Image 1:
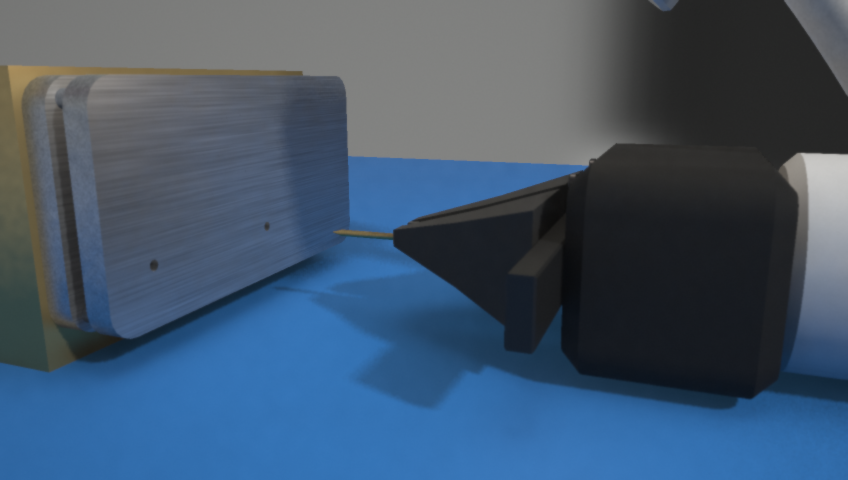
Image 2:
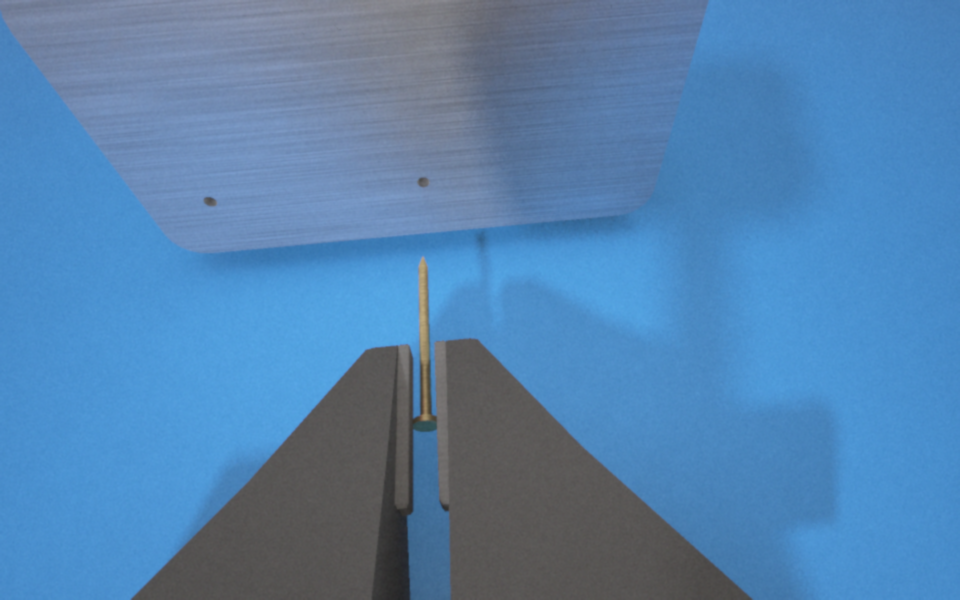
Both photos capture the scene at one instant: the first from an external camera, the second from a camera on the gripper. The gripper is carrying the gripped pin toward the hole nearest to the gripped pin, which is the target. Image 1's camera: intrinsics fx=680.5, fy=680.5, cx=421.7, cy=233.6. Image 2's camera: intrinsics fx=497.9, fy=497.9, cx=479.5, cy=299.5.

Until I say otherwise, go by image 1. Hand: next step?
It's lined up and straight, so slide it straight in.
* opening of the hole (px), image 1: (267, 226)
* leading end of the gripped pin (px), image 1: (333, 232)
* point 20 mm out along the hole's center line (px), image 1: (321, 231)
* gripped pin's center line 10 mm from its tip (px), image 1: (362, 234)
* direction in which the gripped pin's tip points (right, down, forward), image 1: [-0.93, -0.07, 0.36]
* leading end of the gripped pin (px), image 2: (422, 257)
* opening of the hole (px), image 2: (423, 182)
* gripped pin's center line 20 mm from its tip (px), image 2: (424, 337)
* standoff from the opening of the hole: 24 mm
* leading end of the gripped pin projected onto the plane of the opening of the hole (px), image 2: (421, 182)
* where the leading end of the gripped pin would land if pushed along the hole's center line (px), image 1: (266, 226)
